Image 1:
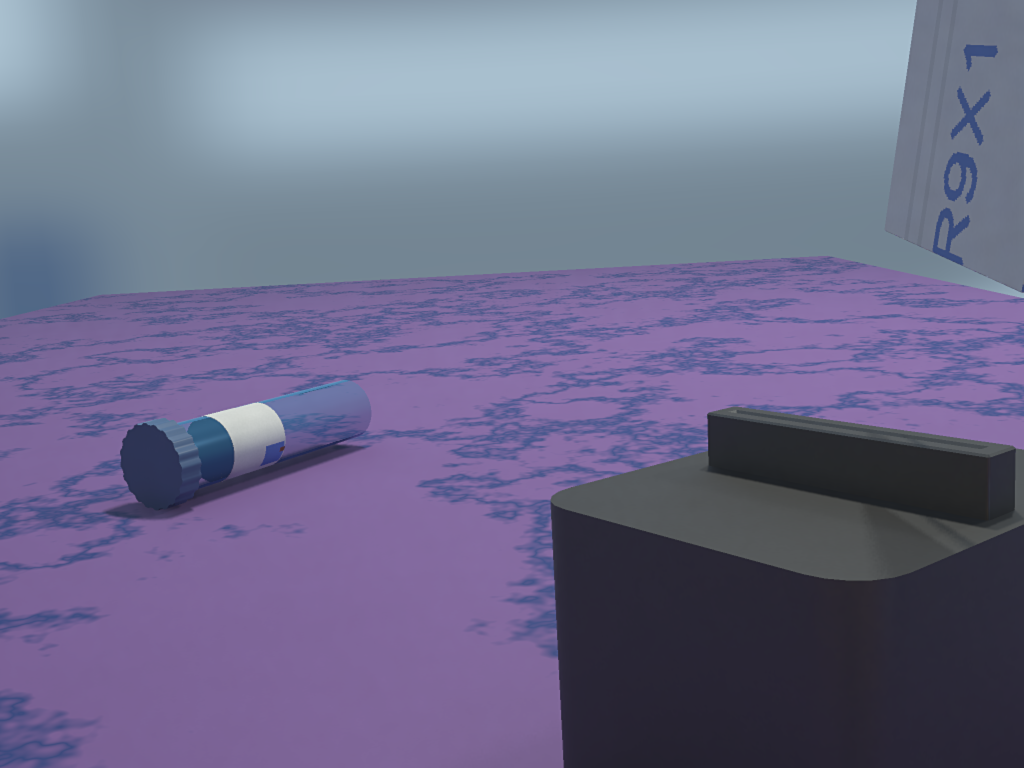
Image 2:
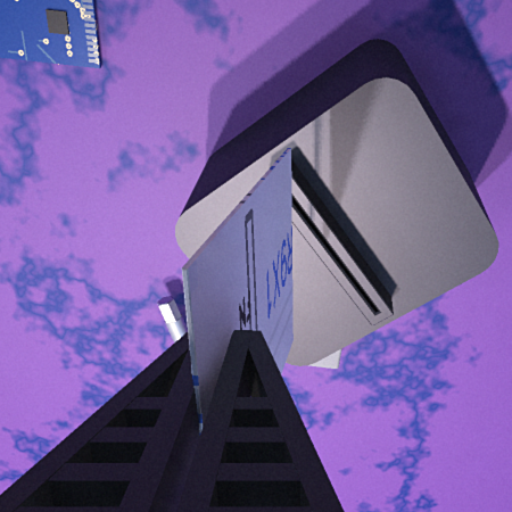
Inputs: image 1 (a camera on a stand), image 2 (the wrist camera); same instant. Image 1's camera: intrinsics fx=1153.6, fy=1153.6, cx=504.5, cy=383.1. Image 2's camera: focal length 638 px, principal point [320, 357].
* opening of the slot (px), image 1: [846, 427]
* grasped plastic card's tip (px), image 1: [946, 258]
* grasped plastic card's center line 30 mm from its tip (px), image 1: [975, 75]
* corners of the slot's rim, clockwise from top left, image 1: [736, 412], [740, 411], [977, 445], [973, 447]
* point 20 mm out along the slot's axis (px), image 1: [845, 322]
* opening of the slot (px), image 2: [333, 254]
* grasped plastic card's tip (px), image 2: [290, 251]
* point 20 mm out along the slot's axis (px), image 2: [332, 285]
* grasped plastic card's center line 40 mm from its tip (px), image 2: [261, 311]
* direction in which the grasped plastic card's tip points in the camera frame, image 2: [0.12, -0.47, 0.87]
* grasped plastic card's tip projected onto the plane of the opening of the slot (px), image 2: [297, 203]
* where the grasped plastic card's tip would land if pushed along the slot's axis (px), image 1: [944, 443]
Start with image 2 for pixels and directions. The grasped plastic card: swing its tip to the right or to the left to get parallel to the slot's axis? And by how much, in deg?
left, 6 degrees
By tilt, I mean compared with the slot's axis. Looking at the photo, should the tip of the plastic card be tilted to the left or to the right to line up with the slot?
To the left.
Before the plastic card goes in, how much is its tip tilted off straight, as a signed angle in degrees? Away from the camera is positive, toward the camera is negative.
+8°
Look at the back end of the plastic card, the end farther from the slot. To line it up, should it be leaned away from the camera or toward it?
Away
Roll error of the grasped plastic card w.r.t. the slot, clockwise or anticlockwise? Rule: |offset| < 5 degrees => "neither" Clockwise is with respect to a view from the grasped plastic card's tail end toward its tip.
clockwise
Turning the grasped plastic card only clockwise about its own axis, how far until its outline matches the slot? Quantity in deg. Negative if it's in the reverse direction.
-35
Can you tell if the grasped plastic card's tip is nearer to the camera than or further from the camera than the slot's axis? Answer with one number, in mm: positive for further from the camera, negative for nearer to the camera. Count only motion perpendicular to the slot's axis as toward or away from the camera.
-17
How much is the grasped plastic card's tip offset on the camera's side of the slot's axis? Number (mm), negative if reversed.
17
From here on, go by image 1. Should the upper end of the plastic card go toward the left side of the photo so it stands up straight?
Yes
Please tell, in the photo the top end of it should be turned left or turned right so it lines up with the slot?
left
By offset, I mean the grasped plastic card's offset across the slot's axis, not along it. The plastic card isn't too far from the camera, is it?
No, it isn't.
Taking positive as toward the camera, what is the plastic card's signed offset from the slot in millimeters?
+12 mm
